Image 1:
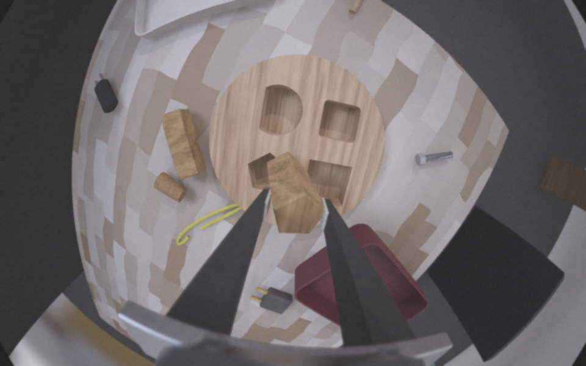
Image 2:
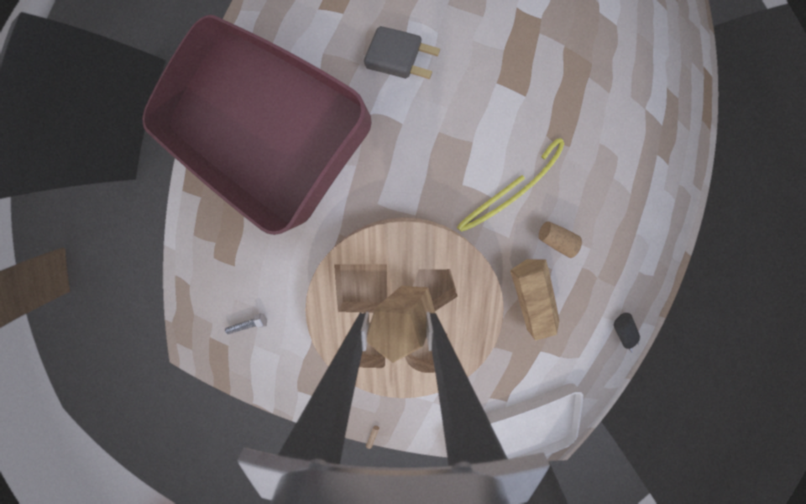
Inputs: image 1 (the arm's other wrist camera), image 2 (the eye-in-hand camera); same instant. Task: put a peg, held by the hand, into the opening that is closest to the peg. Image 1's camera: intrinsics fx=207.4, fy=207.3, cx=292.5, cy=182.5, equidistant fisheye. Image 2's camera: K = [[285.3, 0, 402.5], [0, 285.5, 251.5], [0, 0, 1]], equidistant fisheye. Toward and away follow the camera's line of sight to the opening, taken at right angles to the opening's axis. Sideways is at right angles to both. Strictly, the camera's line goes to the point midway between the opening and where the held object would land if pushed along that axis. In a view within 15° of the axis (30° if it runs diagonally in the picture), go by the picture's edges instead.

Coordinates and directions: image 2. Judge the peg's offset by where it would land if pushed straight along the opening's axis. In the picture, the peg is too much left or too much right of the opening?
Too much left
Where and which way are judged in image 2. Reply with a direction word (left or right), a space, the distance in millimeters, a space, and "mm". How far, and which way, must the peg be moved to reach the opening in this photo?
right 17 mm
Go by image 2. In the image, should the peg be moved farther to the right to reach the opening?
Yes
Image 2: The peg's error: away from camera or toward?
Away from the camera.
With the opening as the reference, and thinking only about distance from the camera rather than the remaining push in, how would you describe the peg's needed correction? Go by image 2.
Closer to the camera
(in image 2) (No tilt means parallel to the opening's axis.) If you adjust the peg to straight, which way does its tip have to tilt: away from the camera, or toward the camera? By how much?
Toward the camera, 11.7 degrees
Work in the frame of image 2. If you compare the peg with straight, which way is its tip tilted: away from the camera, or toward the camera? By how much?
Away from the camera, 11.7 degrees
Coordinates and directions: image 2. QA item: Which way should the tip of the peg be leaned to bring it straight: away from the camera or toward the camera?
The tip should be leaned 11.7° toward the camera.
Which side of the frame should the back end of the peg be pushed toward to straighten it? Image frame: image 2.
Right
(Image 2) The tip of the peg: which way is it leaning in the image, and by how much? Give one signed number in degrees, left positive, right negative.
-10.2°
